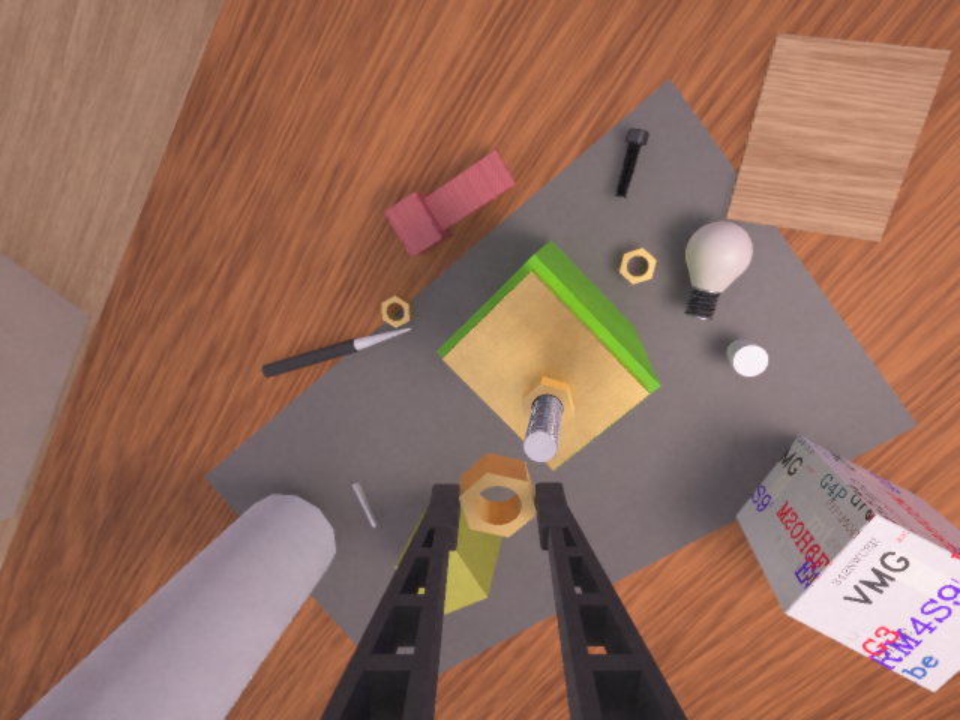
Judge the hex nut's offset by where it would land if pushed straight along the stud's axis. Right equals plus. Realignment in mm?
10 mm

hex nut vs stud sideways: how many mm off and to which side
10 mm, left

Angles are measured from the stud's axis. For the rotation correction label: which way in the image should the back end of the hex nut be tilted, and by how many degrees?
Left, 10.6°

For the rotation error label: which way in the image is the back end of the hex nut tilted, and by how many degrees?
Right, 10.6°
